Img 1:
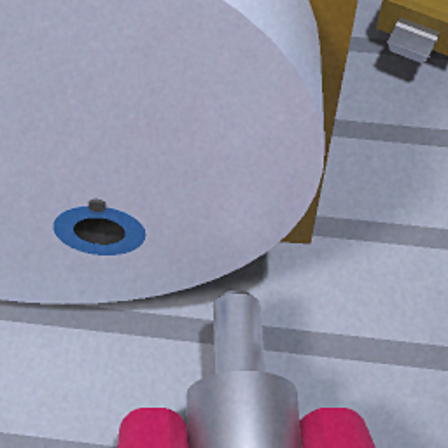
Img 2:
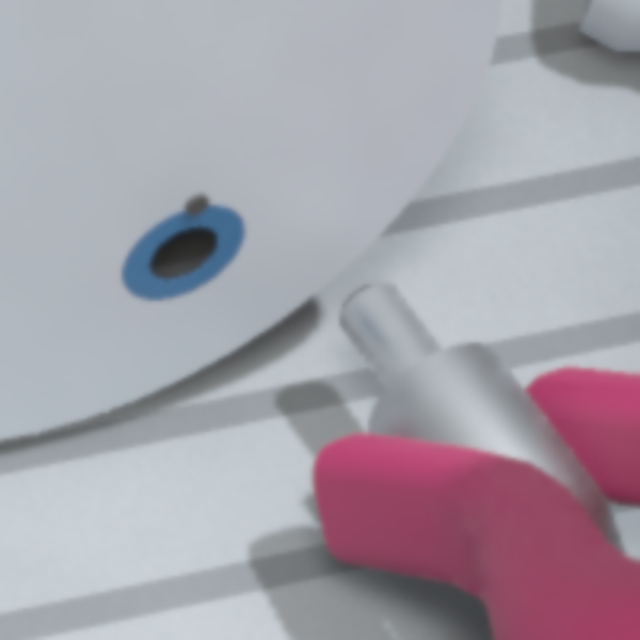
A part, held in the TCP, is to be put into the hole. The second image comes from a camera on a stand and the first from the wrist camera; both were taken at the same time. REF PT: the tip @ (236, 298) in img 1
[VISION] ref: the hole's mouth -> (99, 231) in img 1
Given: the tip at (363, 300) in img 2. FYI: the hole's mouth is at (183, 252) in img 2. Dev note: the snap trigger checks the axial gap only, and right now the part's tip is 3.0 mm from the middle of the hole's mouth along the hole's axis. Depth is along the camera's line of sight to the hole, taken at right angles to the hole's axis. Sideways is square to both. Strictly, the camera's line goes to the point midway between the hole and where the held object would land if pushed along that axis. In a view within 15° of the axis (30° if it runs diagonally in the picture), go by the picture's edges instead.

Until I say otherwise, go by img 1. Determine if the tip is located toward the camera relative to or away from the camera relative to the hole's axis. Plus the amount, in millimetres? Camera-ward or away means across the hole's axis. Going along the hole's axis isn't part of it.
away, 7.0 mm
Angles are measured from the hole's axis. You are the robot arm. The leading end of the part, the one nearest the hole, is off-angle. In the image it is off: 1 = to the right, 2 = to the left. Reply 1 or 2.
2
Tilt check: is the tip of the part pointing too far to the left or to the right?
left
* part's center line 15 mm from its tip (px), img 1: (243, 432)
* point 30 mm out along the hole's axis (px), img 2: (351, 532)
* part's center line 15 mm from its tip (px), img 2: (460, 432)
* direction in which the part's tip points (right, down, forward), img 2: [-0.40, -0.71, 0.57]
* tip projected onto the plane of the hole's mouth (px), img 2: (346, 273)
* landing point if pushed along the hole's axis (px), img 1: (236, 273)
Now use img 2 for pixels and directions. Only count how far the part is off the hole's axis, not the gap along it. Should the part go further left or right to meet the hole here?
left
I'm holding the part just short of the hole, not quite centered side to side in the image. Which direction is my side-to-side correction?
Leftward.
